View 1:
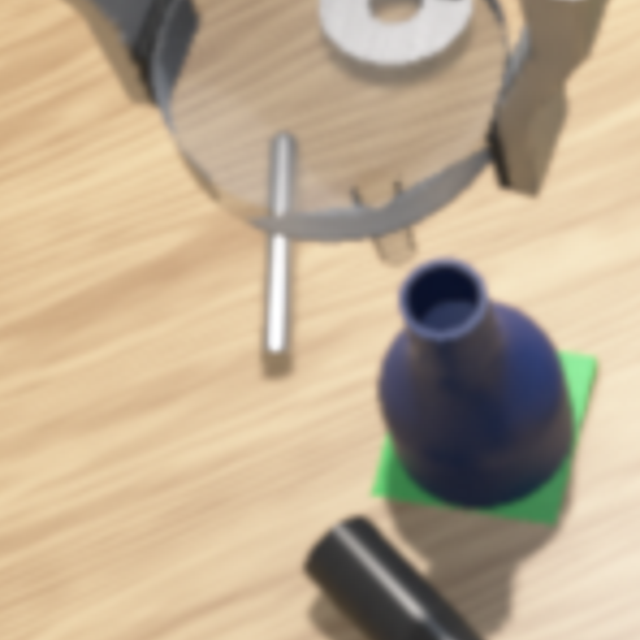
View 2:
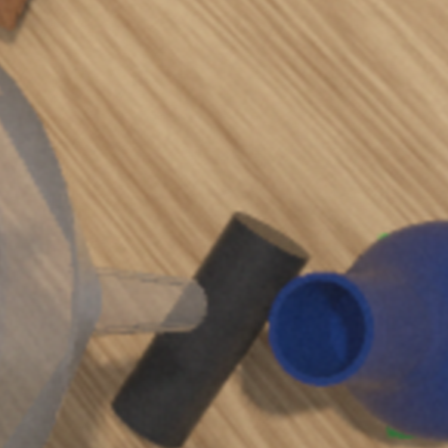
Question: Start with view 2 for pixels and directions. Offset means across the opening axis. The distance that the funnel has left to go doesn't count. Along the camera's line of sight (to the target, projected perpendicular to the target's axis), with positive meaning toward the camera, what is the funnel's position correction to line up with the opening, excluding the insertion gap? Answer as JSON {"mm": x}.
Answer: {"mm": 5.2}

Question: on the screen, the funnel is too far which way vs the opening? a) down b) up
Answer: b
